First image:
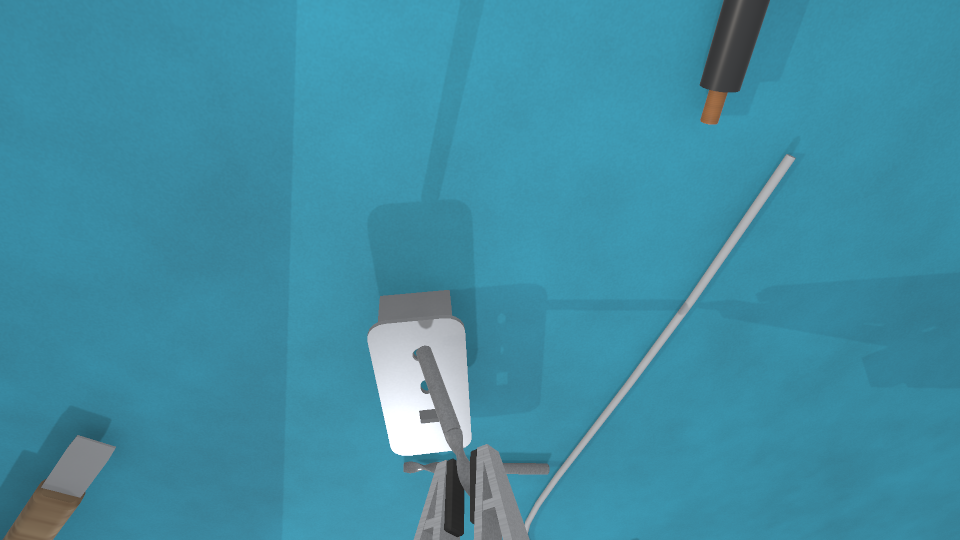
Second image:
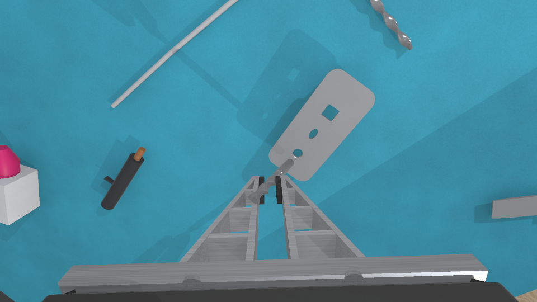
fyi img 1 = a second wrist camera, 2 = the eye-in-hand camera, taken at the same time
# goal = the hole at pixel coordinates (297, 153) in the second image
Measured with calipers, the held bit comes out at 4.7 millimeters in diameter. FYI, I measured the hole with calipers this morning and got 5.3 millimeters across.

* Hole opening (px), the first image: (422, 354)
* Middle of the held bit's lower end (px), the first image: (423, 350)
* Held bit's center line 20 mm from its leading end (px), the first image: (442, 403)
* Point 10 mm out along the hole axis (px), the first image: (422, 378)
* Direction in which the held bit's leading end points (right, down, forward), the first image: [-0.34, -0.61, 0.72]
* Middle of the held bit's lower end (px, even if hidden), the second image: (290, 162)
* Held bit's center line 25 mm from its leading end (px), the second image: (280, 172)
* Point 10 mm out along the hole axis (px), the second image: (296, 160)
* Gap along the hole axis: 4 mm
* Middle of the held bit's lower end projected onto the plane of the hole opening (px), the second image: (290, 159)
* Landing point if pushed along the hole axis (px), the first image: (423, 341)
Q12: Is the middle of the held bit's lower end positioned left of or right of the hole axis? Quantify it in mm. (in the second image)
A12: 4 mm left
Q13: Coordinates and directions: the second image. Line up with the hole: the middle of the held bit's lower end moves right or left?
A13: Right
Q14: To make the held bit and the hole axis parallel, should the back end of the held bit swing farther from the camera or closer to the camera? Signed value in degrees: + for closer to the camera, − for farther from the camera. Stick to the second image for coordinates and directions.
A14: -11
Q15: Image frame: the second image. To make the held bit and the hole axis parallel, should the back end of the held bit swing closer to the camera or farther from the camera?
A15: Farther
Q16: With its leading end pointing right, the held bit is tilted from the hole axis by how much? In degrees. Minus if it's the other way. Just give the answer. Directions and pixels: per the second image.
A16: 9
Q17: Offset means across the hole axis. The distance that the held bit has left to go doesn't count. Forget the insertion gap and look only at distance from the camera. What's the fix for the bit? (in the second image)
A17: Move it toward the camera.
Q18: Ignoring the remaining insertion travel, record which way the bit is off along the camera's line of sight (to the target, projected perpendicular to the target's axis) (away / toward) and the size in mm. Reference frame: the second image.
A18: Away, 5 mm
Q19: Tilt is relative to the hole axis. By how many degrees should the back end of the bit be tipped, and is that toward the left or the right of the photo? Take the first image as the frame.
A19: 14°, toward the left.
